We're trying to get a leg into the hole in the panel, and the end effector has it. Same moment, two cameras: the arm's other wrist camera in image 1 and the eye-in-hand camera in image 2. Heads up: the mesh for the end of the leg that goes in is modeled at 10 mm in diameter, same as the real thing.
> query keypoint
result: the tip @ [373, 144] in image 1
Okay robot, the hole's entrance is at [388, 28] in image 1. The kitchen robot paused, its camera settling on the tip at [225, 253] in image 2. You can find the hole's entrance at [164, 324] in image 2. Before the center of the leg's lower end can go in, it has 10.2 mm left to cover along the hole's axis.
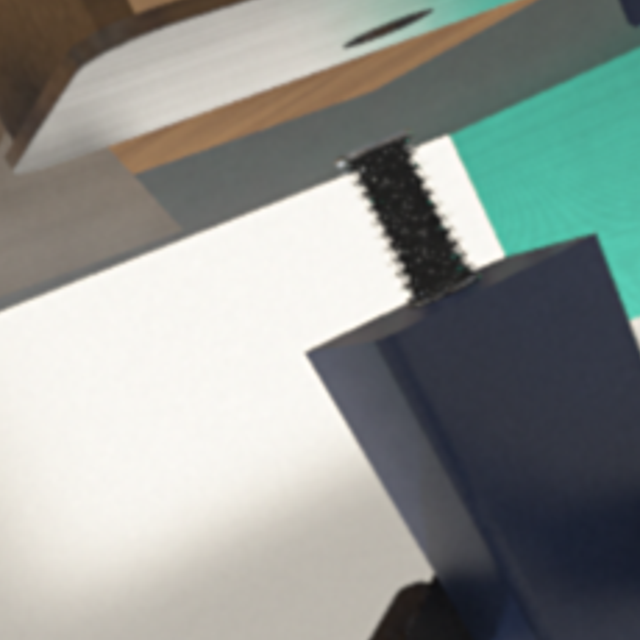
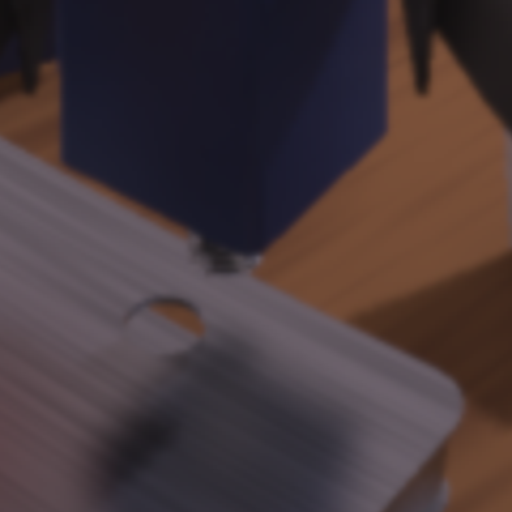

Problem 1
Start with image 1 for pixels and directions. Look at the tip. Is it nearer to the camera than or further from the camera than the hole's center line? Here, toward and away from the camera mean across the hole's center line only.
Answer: further
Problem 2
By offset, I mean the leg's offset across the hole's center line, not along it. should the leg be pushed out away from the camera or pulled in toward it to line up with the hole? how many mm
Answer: pulled in toward the camera, 5.0 mm
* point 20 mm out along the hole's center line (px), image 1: [468, 200]
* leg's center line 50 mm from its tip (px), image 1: [555, 519]
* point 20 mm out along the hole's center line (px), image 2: [160, 215]
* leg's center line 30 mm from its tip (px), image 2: [225, 71]
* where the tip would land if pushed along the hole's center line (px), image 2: [225, 307]
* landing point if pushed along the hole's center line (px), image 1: [331, 58]
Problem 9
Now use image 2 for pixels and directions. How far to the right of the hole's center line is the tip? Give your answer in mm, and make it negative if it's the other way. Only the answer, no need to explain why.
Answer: 8.1
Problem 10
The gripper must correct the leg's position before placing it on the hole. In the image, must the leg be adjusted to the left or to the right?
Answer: To the left
